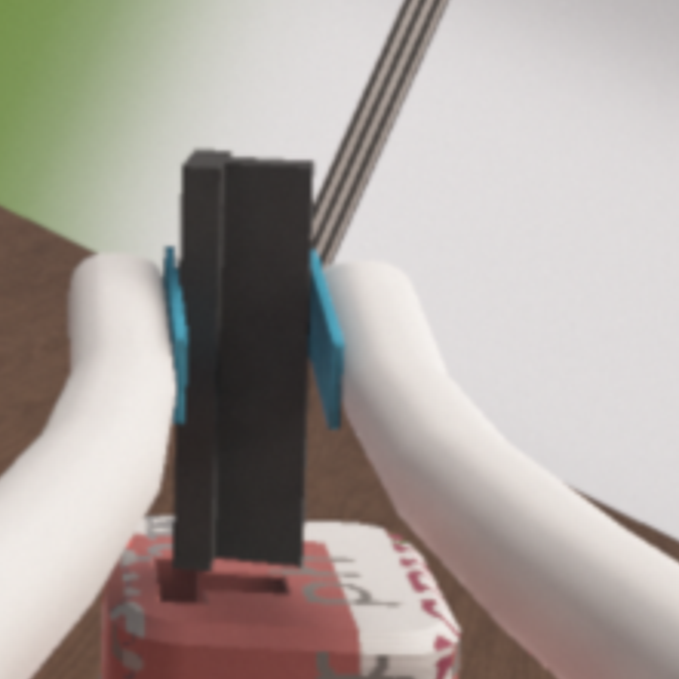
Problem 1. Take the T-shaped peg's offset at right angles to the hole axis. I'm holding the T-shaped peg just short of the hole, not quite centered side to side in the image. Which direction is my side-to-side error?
Rightward.
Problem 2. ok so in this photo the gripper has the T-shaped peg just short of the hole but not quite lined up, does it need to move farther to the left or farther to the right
farther to the left
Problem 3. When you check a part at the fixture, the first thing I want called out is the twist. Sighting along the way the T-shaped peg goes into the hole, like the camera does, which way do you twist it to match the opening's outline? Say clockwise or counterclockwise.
counterclockwise
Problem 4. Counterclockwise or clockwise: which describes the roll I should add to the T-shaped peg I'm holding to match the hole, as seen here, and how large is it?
Counterclockwise, 10.0°.
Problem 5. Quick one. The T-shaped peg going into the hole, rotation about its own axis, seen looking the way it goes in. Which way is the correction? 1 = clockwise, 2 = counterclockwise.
2
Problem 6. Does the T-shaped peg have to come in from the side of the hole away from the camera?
No
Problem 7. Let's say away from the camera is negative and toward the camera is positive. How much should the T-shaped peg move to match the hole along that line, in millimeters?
-1.2 mm
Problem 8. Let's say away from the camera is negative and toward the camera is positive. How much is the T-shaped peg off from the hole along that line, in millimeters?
+1.2 mm
